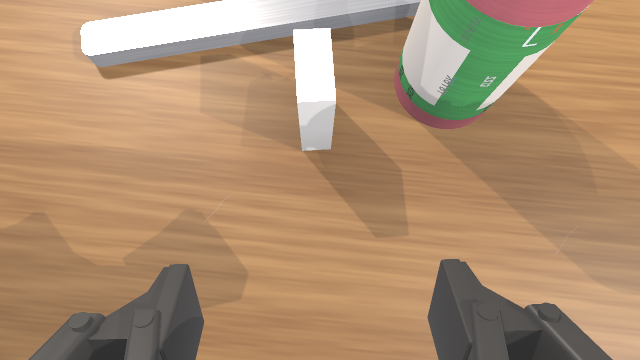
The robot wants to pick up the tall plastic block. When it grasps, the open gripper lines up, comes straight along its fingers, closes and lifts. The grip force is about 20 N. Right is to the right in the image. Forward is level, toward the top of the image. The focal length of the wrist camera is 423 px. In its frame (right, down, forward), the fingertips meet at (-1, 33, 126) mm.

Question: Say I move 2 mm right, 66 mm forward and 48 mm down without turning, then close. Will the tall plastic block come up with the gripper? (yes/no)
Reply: no

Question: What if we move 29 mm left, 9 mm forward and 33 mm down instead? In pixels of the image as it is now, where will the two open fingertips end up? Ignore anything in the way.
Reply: (145, 268) and (332, 264)

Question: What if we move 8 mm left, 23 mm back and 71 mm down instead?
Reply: (218, 343) and (375, 340)

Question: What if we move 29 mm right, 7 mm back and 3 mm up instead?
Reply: (296, 320) and (538, 315)
